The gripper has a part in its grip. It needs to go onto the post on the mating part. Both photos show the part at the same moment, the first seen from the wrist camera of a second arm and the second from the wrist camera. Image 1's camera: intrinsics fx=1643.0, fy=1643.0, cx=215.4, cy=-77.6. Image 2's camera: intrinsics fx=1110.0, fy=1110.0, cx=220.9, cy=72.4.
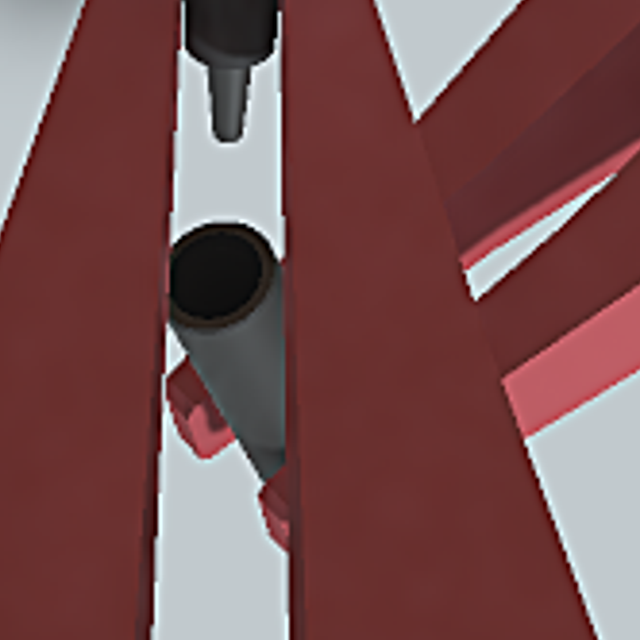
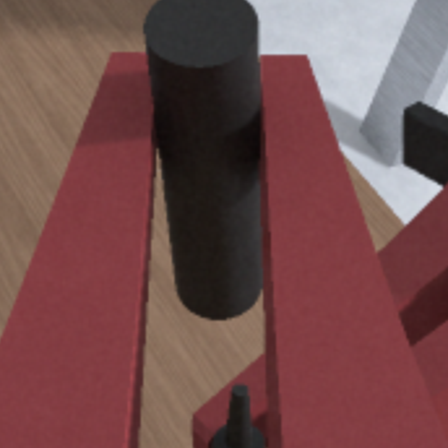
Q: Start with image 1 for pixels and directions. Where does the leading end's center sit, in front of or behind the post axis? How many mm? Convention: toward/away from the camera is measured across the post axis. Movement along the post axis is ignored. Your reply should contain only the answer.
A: behind, 3.3 mm
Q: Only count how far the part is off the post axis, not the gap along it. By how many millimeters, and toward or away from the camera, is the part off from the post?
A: 3.3 mm away from the camera.
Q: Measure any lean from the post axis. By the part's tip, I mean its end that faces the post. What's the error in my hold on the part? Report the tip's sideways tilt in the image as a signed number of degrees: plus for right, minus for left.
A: -15°
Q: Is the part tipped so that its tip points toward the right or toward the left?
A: Its tip points toward the left.
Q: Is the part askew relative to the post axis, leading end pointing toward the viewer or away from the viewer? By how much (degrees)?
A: toward, 16°
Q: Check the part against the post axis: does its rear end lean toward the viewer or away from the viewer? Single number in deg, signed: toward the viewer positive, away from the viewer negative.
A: -16
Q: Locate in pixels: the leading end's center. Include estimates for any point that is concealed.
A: (214,274)
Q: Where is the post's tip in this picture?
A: (227,133)
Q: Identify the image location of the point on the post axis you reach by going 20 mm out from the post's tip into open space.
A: (224,305)
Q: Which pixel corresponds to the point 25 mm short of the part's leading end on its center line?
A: (277,395)
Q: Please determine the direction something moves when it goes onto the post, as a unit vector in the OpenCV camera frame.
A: [0.01, -0.85, -0.53]
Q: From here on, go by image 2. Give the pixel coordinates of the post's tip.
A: (240,389)
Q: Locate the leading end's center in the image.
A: (219,282)
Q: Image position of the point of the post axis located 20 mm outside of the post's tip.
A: (243,273)
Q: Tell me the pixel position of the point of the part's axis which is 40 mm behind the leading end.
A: (205,82)
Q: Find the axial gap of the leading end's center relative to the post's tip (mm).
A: 19.4 mm
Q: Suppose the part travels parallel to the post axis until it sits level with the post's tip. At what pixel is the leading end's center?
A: (217,395)
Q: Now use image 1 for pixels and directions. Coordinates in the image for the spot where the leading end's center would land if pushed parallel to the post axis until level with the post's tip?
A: (217,108)
